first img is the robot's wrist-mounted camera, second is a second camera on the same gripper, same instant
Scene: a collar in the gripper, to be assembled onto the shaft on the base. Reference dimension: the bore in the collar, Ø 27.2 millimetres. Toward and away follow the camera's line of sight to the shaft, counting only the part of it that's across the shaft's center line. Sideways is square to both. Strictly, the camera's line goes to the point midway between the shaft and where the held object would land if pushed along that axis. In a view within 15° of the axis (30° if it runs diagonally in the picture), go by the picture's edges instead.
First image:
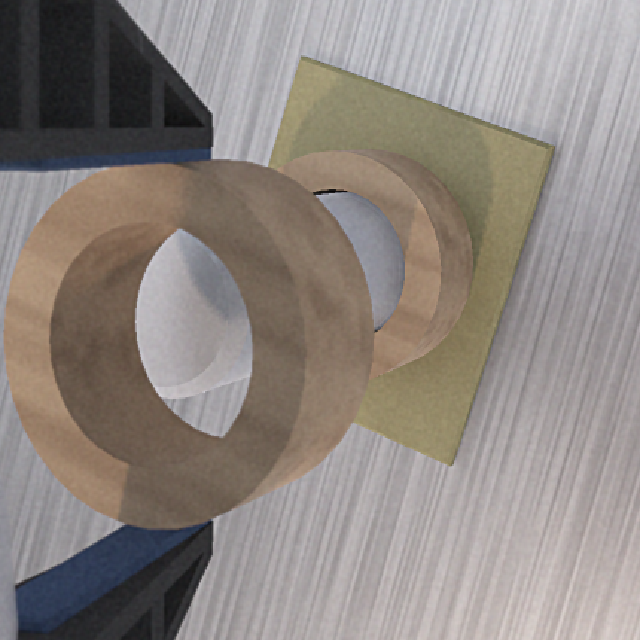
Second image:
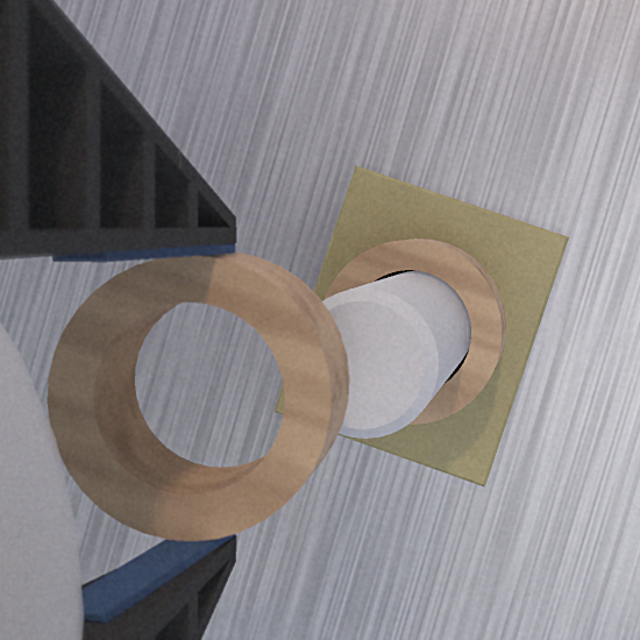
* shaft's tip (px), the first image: (159, 307)
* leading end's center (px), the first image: (227, 325)
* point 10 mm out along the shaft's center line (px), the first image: (112, 318)
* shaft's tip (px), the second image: (361, 365)
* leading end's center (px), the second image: (221, 380)
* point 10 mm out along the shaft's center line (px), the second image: (348, 374)
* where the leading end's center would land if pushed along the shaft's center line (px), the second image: (249, 367)
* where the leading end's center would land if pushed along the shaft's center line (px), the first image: (285, 309)
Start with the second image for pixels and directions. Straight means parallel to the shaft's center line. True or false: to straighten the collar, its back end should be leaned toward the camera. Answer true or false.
false
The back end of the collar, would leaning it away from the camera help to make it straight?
Yes
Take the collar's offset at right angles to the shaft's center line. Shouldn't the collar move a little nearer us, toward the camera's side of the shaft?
Yes
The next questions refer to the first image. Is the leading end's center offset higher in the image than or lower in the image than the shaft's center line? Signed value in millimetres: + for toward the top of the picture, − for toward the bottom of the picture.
-4.4
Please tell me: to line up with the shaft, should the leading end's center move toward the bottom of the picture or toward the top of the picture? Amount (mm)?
up, 4.4 mm
